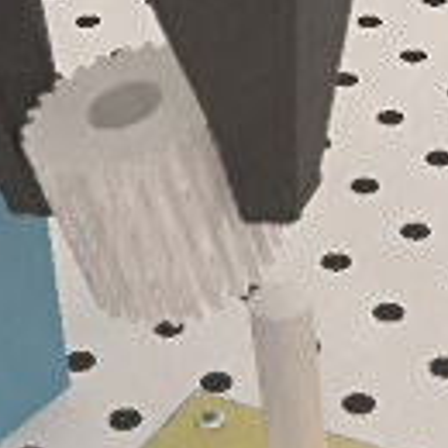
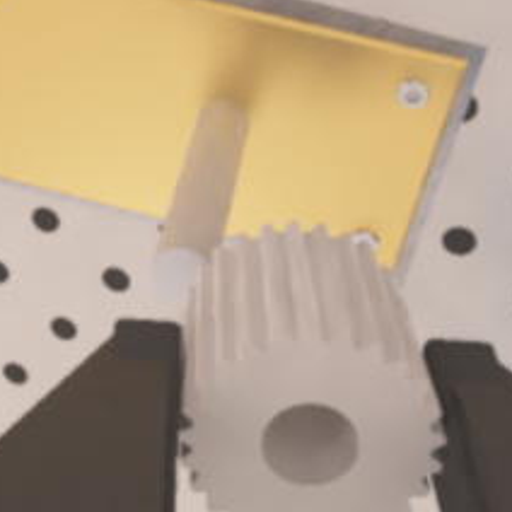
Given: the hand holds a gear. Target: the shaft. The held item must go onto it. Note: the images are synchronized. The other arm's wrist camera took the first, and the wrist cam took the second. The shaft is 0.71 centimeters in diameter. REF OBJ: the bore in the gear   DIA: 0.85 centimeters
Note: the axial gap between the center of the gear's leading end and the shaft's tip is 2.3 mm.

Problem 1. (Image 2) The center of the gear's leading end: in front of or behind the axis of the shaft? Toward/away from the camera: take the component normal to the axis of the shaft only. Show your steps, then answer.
Image 2: leading end at [292, 319], shaft at [181, 275]
Image 1: leading end at [185, 257], shaft at [279, 300]
Let g be the gap along the axis, d the offset away from image 2's camera, and s the offset to the right in image 2
s ≈ 12.4 mm
In image 2 it looks 1.2 mm out along the axis: 0.59 g + 0.8 d - 0.07 s = 1.2
In image 1 it looks 6.1 mm out along the axis: 0.81 g + 0.5 d + 0.31 s = 6.1
Solving: g = 2.2 mm, d = 1.0 mm
Final answer: behind
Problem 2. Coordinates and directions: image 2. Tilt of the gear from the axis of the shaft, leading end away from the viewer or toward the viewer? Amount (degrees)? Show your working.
Leading end at [292, 319]
20 mm back along its center line: [308, 434]
If it were straight, that would be at [276, 454]
The difference has a component of 25.0 px toward the viewer
At about 8.45 px/mm, that's 25.0 / 8.45 = 3.0 mm
Its tail end leans asin(3.0 / 20) = 9° that way, so its leading end points away from the viewer
Final answer: 9° away
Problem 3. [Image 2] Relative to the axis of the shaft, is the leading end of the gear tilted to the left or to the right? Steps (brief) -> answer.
Leading end at [292, 319]
20 mm back along its center line: [308, 434]
If it were straight, that would be at [276, 454]
The difference has a component of 26.8 px to the right
At about 11.44 px/mm, that's 26.8 / 11.44 = 2.3 mm
Its tail end leans asin(2.3 / 20) = 7° that way, so its leading end points to the left
Final answer: left
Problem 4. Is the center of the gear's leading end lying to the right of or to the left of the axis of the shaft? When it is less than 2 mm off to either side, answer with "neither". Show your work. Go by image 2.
Leading end at [292, 319], shaft at [181, 275]
Gap along the axis ≈ 2.3 mm
Pushed straight on, it lands at [293, 306]
Its miss has a component of 116.3 px to the right
Scale that way ≈ 9.39 px/mm
Offset = 116.3 / 9.39 = 12.4 mm
Final answer: right
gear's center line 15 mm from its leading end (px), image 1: [144, 154]
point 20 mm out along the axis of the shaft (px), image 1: [261, 146]
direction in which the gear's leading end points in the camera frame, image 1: [0.28, 0.71, 0.64]
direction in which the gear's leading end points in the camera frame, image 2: [0.09, -0.33, 0.94]
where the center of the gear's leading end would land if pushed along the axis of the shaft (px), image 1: [188, 273]
